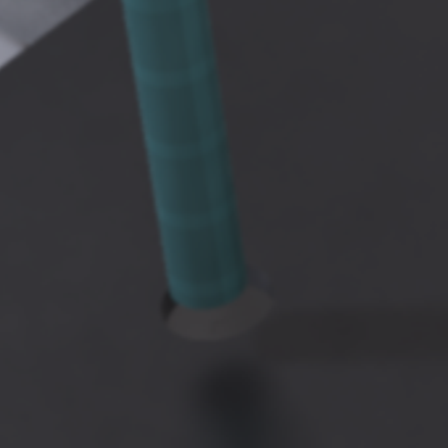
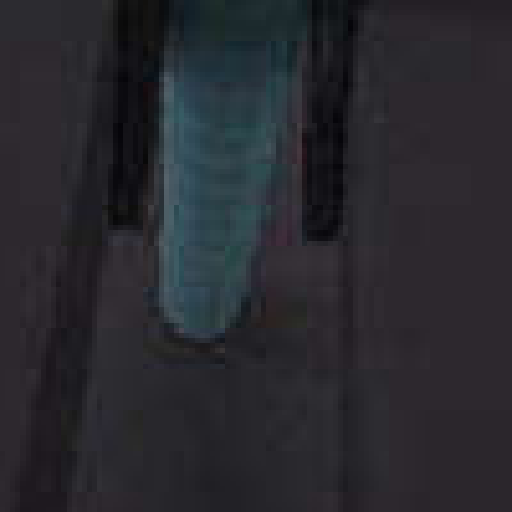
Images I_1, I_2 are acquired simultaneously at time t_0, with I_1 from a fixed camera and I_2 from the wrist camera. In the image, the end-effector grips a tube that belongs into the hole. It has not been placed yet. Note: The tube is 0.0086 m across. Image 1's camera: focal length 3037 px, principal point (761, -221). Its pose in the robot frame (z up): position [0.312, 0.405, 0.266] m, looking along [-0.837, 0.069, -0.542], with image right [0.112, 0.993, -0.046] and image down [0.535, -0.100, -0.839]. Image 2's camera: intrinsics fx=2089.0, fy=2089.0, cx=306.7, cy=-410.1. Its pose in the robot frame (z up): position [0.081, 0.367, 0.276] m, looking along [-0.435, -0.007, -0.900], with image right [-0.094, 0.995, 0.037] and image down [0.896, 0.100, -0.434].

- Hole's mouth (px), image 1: (217, 300)
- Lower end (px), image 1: (209, 284)
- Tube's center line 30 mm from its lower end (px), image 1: (175, 67)
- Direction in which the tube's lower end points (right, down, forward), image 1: [0.02, 0.85, 0.52]
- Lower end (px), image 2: (200, 296)
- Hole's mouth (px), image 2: (204, 249)
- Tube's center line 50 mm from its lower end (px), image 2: (212, 209)
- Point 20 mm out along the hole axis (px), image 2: (203, 220)
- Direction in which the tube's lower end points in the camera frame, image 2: [-0.06, 0.45, 0.89]
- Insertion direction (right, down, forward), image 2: [-0.04, 0.43, 0.90]
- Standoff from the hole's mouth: 8.0 mm
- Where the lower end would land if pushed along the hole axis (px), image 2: (201, 305)
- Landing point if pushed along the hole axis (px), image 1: (219, 336)
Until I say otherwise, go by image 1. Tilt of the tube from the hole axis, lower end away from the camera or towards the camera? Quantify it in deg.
Towards, 1°
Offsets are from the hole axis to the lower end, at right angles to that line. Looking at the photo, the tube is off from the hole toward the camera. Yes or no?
Yes
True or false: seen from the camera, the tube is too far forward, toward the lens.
True
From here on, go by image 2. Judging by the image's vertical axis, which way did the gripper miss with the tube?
Down
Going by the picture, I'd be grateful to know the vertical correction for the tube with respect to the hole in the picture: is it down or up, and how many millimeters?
Up, 6.1 mm
